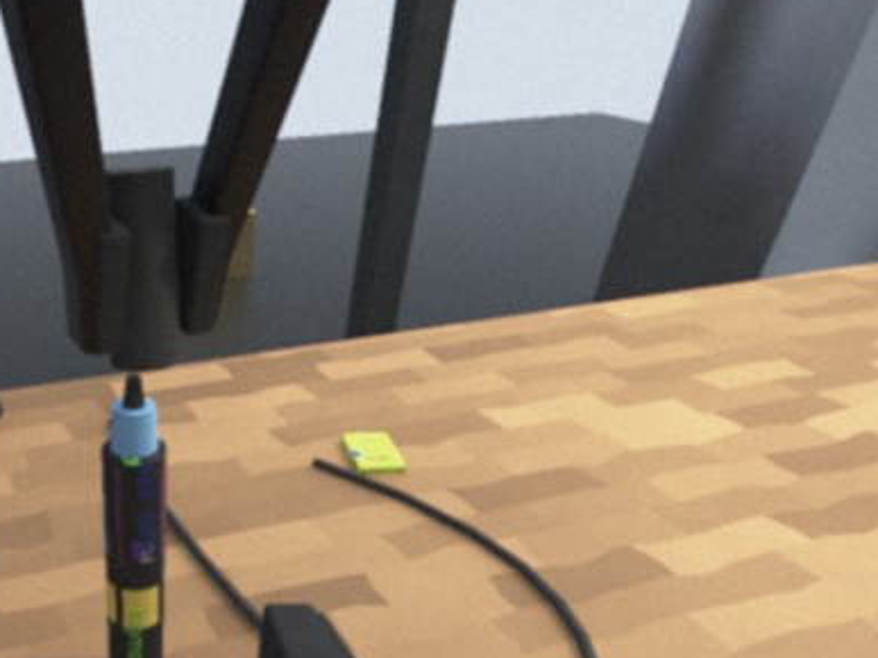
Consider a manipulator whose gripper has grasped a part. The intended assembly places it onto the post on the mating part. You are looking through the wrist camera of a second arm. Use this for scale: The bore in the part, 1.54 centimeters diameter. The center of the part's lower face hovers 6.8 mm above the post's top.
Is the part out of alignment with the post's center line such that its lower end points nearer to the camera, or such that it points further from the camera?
Nearer
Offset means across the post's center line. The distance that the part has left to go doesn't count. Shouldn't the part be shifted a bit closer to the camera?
No
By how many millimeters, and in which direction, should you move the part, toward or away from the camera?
7 mm away from the camera
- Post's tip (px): (133, 376)
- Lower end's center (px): (145, 362)
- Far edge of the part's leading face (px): (145, 353)
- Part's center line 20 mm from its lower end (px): (141, 285)
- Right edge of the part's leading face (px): (179, 360)
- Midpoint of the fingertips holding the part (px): (142, 330)
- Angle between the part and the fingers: 18°
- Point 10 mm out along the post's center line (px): (133, 341)
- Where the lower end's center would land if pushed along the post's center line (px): (145, 386)
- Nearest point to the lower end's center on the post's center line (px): (133, 352)
